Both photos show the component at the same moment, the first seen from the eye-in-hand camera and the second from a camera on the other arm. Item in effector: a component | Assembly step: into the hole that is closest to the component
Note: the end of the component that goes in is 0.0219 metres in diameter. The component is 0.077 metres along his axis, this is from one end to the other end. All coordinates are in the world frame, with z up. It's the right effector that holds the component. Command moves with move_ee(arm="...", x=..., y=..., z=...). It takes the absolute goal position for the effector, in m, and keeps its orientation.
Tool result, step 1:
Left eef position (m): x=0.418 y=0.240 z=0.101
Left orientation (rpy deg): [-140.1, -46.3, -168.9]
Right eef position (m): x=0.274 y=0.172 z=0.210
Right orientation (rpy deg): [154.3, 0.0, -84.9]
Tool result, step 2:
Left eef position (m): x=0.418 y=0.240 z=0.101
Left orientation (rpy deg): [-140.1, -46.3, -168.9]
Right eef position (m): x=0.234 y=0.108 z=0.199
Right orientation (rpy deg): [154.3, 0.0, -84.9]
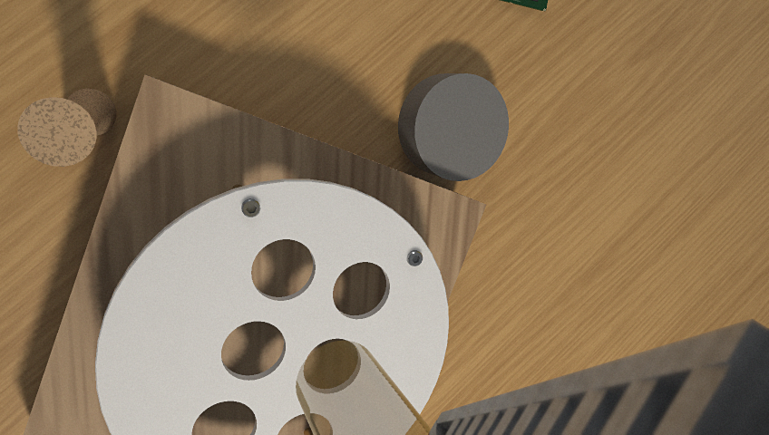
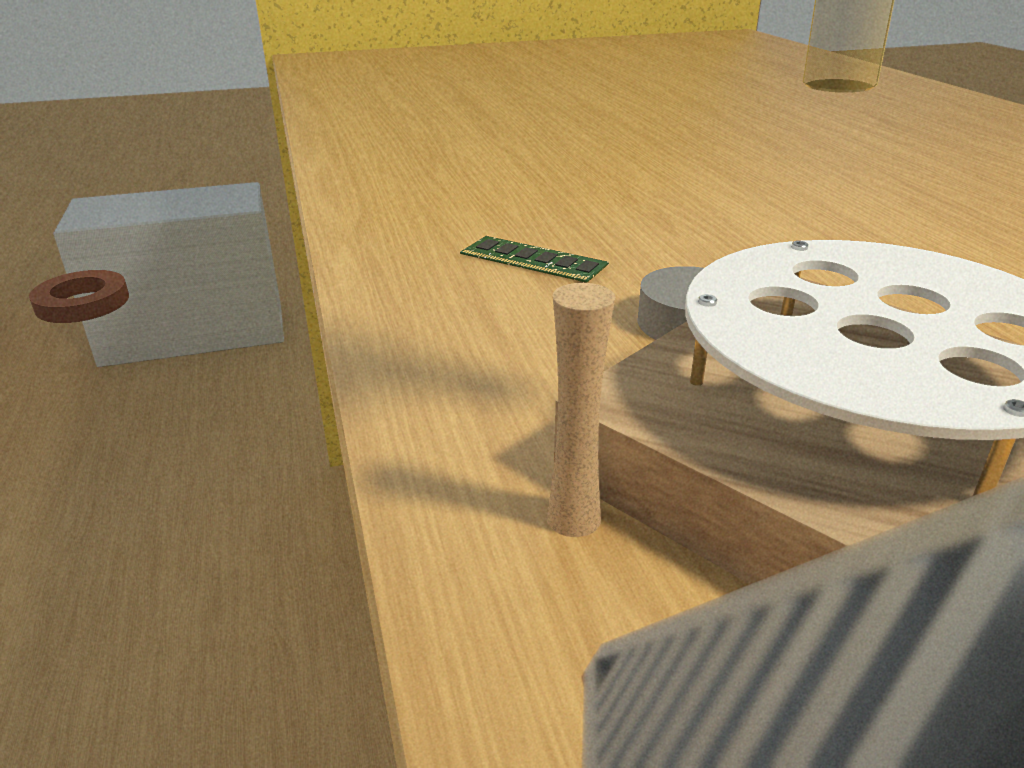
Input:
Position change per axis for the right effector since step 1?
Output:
x=-0.040 y=-0.064 z=-0.011
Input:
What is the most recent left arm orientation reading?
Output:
[-140.1, -46.3, -168.9]
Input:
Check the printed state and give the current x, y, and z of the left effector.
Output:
x=0.418 y=0.240 z=0.101
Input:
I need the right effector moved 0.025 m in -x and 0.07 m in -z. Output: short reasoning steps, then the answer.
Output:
Now at x=0.234 y=0.108 z=0.199
Move by x=-0.025 y=0.000 z=-0.070
x: 0.234 - 0.025 = 0.209
y: 0.108 + 0.000 = 0.108
z: 0.199 - 0.070 = 0.129
=> move_ee(arm="right", x=0.209, y=0.108, z=0.129)
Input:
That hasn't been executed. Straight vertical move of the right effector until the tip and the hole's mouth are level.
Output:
move_ee(arm="right", x=0.234, y=0.108, z=0.123)
